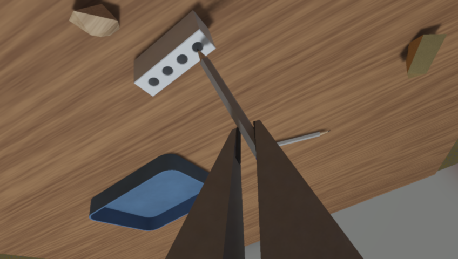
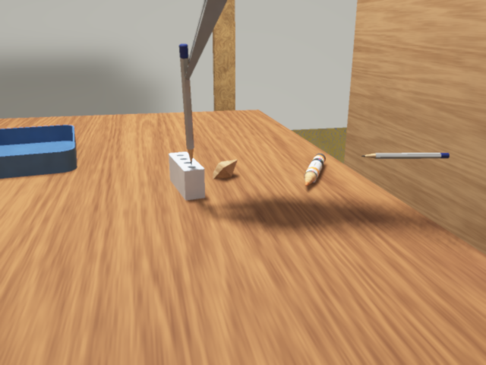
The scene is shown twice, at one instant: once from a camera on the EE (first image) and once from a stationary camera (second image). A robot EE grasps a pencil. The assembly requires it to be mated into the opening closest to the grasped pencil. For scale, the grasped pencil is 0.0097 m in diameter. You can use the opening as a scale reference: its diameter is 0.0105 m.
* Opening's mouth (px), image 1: (197, 47)
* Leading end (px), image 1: (197, 49)
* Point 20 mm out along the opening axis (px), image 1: (201, 59)
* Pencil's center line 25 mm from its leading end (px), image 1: (206, 63)
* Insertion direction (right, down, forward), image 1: [-0.23, -0.75, 0.62]
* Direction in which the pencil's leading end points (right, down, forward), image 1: [-0.38, -0.70, 0.60]
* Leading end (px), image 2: (191, 165)
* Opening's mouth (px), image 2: (191, 166)
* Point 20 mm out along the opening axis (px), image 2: (191, 150)
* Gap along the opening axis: 1.8 mm
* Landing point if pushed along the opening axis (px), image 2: (191, 166)
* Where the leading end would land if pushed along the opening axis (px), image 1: (197, 48)

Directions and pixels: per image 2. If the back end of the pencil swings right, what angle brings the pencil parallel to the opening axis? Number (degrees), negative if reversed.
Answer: 2

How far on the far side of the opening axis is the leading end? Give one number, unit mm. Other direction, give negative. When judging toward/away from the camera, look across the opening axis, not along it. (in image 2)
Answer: 0.8

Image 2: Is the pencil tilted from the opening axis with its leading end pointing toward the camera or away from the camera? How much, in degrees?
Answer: 9° away
